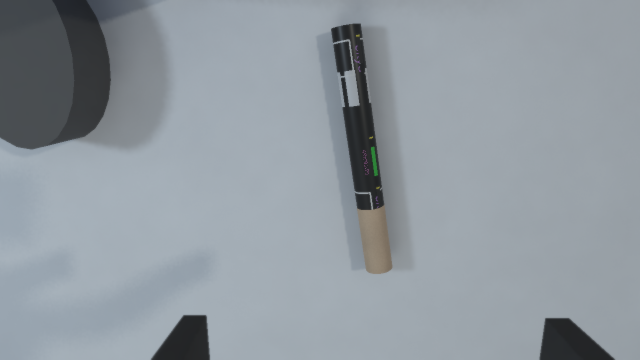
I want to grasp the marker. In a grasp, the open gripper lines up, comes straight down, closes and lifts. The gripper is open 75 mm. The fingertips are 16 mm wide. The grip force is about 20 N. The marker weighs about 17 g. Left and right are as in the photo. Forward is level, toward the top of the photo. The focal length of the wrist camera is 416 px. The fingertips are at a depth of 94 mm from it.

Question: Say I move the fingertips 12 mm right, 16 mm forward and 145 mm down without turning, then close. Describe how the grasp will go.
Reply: It slips out of the fingers as they lift.
